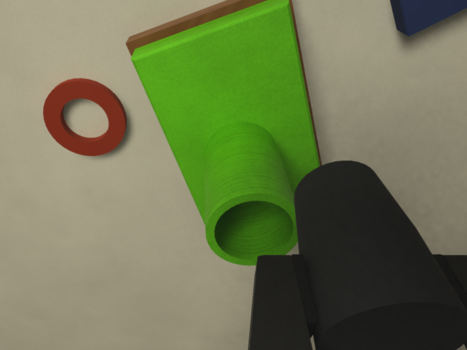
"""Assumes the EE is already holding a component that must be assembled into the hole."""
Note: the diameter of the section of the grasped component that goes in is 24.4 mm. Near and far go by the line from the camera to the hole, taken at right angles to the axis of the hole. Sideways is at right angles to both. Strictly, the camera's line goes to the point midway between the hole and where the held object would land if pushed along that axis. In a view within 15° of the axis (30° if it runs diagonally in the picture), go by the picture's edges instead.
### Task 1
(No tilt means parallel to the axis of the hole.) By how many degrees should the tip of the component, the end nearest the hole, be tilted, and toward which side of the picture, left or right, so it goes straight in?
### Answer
3° to the left

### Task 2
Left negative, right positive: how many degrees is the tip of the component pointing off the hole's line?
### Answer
3°

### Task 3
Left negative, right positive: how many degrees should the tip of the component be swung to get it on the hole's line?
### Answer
-3°

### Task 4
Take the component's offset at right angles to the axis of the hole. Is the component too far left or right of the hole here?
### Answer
right

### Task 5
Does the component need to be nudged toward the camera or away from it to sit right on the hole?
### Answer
Away from it

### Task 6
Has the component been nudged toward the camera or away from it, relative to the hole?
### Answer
Toward it

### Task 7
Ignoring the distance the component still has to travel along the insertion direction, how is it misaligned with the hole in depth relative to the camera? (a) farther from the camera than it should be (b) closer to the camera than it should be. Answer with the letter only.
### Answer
b

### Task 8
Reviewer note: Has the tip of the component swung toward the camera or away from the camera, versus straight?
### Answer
The tip has swung 6° toward the camera.

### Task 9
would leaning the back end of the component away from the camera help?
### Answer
no

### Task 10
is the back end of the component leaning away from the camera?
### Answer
yes
